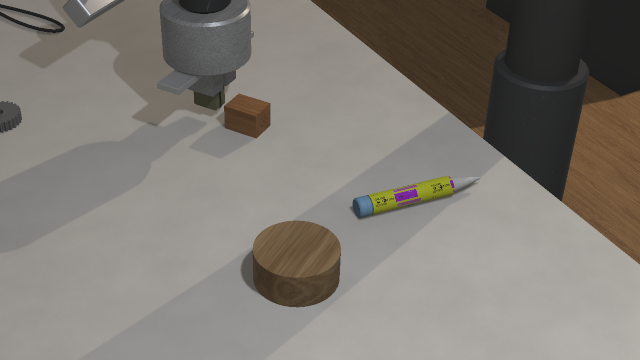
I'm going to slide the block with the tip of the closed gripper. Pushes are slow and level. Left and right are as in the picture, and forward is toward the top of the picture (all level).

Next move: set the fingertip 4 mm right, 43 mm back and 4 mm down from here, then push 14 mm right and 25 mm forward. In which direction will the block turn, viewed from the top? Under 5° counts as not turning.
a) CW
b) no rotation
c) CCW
a
